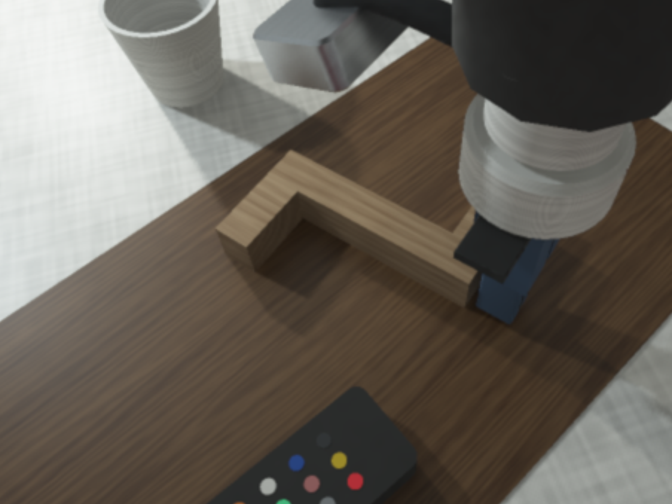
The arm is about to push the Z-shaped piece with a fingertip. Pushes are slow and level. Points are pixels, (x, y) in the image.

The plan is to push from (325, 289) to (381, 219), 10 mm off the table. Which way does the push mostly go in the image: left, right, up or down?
up

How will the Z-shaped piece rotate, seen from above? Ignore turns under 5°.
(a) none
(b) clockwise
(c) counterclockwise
a
